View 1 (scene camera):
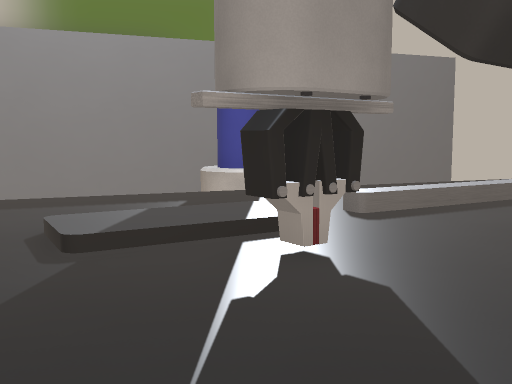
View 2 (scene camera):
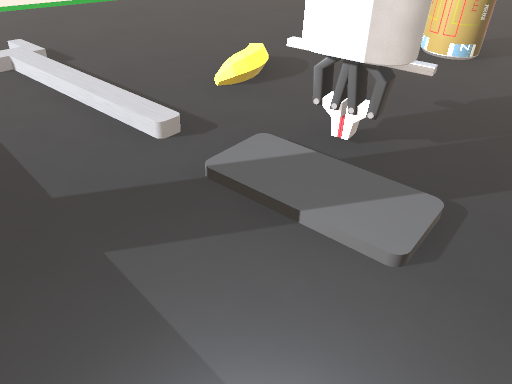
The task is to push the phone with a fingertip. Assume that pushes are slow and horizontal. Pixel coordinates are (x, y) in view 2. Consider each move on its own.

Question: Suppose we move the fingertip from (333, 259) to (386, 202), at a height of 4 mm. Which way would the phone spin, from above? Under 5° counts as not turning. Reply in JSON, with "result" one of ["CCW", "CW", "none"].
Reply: {"result": "CCW"}

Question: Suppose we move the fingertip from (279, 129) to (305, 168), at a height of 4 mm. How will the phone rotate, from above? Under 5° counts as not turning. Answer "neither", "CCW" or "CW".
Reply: CCW

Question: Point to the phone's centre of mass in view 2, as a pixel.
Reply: (317, 187)

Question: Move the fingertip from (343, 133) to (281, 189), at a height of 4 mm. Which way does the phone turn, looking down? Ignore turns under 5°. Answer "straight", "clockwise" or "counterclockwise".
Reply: counterclockwise

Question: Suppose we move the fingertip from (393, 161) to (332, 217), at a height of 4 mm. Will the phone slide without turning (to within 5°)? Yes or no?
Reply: No

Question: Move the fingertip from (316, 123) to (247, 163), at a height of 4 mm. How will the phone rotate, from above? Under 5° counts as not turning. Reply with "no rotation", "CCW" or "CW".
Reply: CCW

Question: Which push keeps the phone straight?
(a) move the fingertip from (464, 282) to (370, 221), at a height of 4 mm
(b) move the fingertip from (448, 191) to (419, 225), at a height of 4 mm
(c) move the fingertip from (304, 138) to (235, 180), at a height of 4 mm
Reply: (a)

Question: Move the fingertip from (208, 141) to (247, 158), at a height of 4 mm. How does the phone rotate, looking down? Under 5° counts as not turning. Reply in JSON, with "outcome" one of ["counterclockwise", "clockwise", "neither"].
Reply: {"outcome": "neither"}
